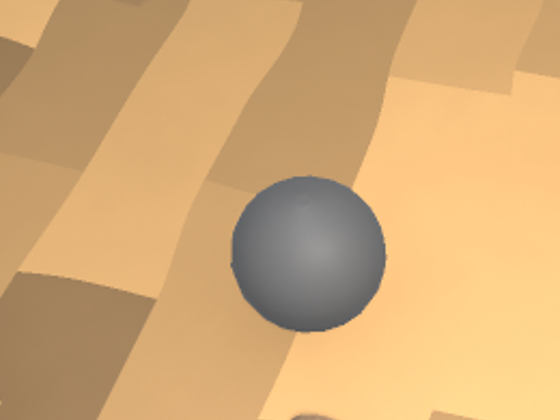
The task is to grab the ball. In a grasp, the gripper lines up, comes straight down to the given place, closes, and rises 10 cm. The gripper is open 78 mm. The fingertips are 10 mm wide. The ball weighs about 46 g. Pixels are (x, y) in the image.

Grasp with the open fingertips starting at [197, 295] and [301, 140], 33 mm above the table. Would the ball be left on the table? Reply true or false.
true
